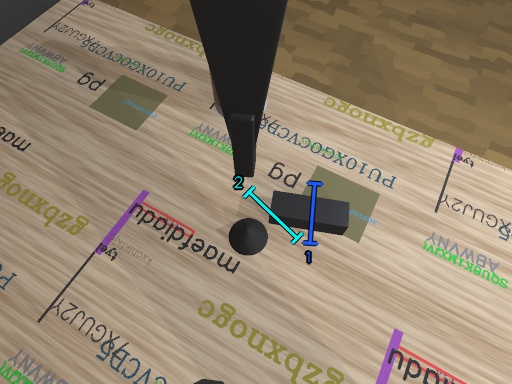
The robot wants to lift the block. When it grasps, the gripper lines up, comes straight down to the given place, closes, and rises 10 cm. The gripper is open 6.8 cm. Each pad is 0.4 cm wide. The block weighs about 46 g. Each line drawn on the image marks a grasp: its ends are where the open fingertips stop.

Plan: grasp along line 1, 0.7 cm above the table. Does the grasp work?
Yes.
